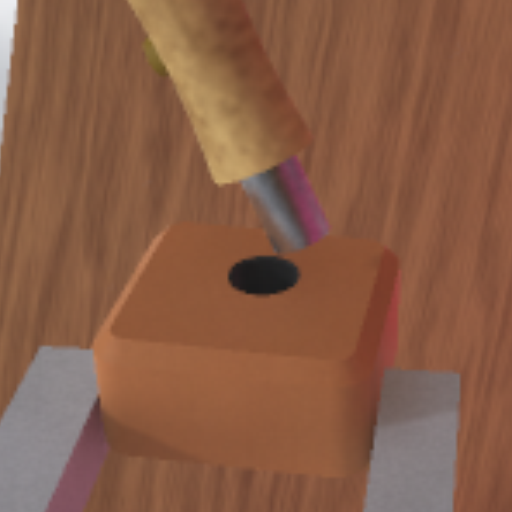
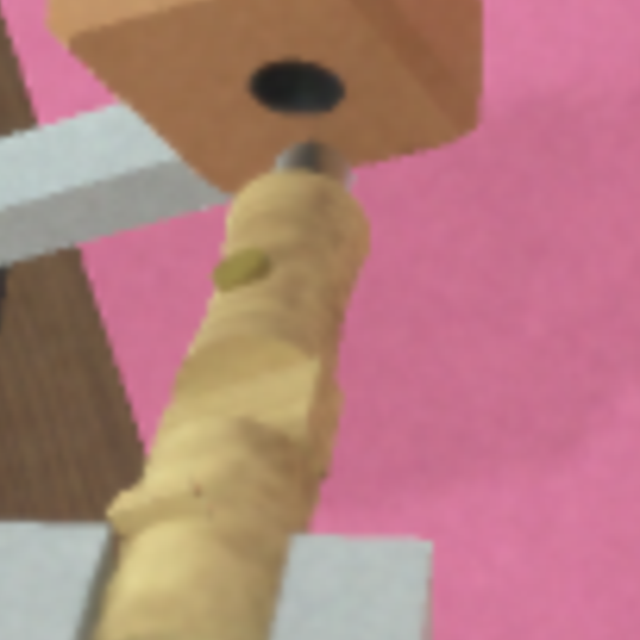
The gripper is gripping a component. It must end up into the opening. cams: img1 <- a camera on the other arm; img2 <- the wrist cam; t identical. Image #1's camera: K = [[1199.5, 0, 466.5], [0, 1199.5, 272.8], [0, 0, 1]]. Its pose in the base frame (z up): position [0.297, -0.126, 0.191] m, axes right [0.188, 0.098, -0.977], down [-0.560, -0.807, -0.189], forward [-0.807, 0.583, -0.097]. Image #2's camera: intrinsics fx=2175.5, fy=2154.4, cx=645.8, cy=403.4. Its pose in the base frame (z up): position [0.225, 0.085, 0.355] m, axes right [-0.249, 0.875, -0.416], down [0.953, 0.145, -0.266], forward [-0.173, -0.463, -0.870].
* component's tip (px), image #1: x=303, y=240
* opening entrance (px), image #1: x=264, y=275
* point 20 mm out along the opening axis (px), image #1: x=257, y=132
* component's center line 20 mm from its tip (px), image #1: x=230, y=90
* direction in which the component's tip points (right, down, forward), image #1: [0.38, 0.86, 0.34]
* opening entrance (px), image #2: x=296, y=88
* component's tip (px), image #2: x=314, y=174
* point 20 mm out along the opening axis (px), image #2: x=284, y=272
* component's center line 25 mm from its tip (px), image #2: x=277, y=315
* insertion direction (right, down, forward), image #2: [-0.02, -0.89, 0.46]
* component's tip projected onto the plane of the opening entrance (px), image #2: x=317, y=120
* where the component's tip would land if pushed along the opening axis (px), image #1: x=304, y=282

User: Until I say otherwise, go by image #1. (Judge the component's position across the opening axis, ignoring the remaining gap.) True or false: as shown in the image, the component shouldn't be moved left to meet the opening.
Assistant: False

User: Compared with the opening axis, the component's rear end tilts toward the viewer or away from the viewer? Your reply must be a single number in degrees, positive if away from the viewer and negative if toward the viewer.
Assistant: 16

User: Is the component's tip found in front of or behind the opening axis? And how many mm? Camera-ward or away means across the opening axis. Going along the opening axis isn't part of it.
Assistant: 1.9 mm in front

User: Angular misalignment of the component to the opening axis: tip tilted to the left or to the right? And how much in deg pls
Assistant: 23 degrees right

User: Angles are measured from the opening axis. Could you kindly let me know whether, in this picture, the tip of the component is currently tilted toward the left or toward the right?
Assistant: The tip is tilted toward the right.
